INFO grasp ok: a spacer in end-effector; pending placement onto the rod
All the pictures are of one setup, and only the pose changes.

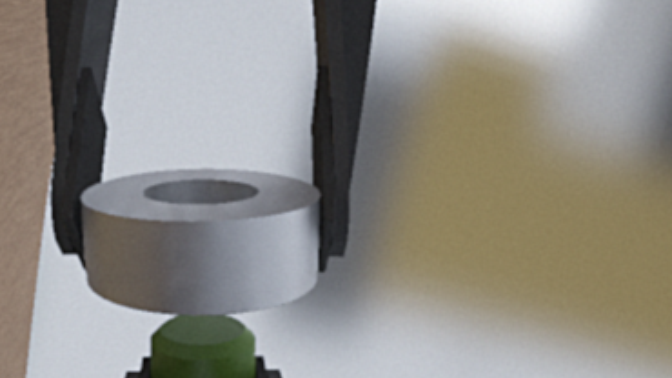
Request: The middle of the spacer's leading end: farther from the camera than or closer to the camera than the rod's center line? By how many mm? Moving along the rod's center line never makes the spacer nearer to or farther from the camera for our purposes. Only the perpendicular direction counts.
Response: 0 mm
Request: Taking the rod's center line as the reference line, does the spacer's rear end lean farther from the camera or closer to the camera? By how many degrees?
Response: 0°
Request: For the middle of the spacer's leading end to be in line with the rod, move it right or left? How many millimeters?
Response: 0 mm
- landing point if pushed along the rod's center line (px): (202, 327)

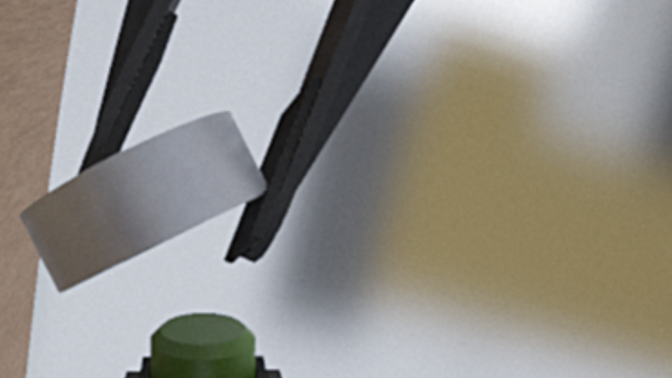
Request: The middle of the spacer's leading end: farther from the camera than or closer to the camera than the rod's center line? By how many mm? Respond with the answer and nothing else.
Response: 0 mm
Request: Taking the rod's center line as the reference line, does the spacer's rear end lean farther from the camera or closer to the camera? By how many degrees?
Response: farther, 15°
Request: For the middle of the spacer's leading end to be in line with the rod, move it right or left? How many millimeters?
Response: right, 7 mm
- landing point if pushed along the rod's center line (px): (166, 328)

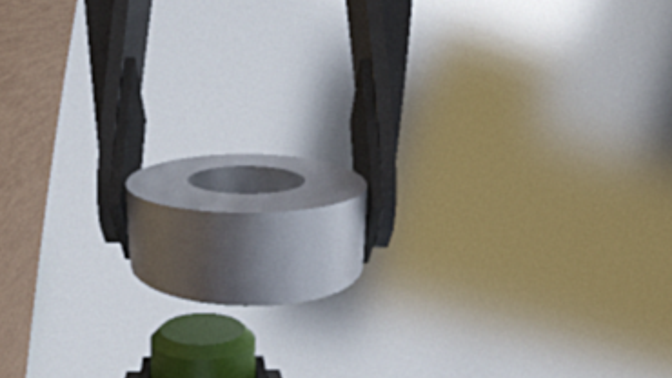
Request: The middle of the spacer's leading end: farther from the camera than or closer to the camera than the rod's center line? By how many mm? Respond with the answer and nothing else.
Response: 0 mm
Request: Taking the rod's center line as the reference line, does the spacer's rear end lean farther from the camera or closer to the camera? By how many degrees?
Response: closer, 2°
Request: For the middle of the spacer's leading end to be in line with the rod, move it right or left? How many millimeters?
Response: left, 8 mm
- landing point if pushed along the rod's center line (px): (245, 326)

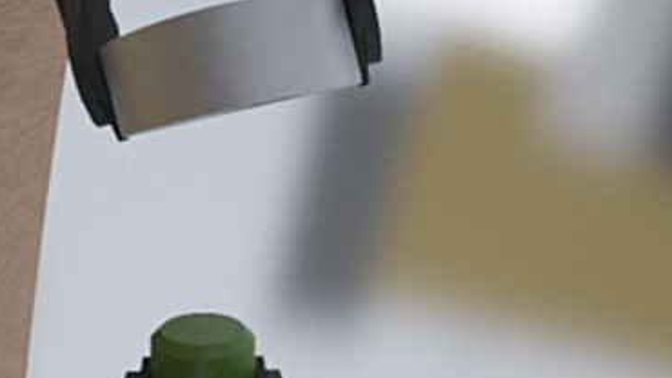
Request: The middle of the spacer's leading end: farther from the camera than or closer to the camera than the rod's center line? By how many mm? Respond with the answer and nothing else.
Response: 0 mm
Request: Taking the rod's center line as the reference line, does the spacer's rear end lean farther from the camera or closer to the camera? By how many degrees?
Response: farther, 8°
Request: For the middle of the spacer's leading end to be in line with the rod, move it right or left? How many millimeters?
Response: left, 7 mm
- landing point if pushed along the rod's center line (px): (241, 327)

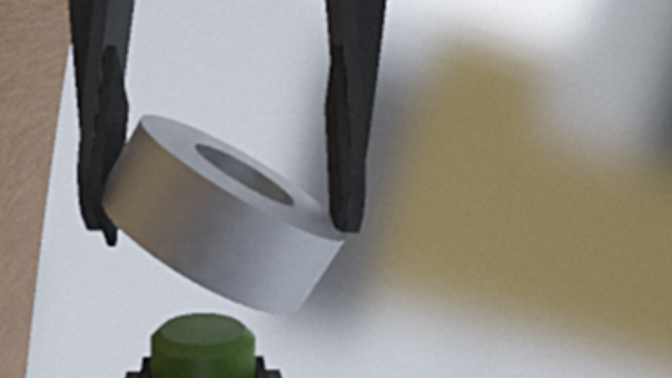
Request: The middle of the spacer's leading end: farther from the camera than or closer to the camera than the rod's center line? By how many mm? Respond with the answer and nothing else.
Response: farther, 2 mm
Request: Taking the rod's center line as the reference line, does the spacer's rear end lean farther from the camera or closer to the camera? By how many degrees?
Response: closer, 2°
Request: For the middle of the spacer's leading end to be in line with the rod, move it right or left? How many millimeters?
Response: 0 mm
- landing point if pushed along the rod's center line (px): (203, 324)

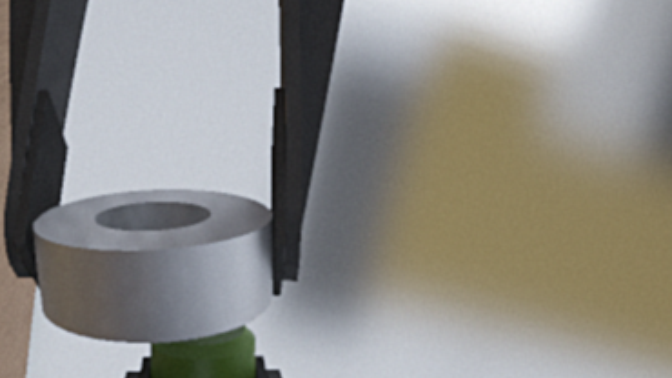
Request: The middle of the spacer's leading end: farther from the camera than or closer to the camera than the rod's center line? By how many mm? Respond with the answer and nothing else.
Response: closer, 1 mm
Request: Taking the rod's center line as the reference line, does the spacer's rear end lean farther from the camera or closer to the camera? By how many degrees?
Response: 0°
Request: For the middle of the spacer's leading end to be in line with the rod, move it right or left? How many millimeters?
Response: right, 8 mm
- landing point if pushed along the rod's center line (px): (157, 331)

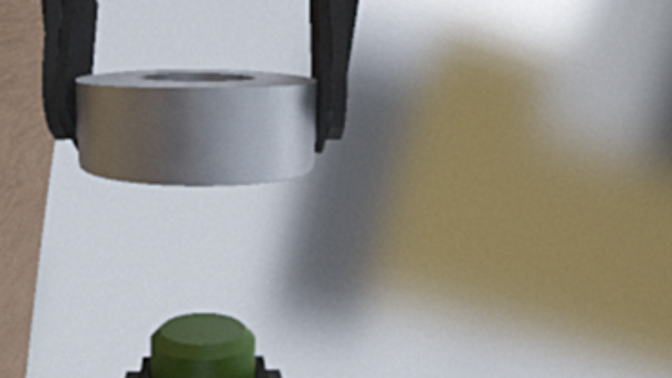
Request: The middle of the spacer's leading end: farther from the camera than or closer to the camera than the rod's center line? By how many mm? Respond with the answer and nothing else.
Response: farther, 4 mm
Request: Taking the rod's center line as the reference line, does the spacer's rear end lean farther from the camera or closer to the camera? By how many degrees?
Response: 0°
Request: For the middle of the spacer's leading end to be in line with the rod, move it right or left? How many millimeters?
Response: right, 1 mm
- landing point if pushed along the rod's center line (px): (198, 319)

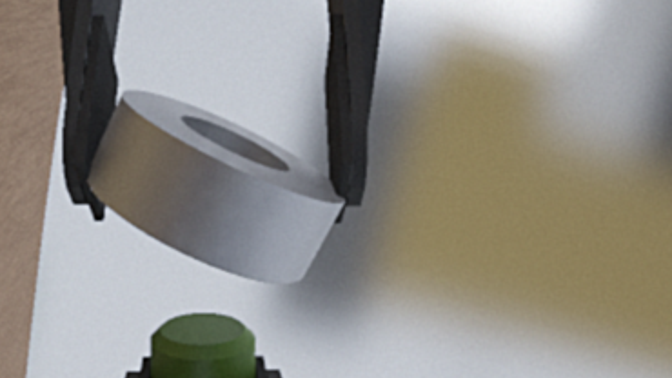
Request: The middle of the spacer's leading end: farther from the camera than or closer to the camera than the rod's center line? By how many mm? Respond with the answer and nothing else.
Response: closer, 2 mm
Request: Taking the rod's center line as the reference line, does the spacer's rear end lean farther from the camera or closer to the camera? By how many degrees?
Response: closer, 3°
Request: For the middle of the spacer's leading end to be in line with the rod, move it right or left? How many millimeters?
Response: right, 1 mm
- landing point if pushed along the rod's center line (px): (199, 331)
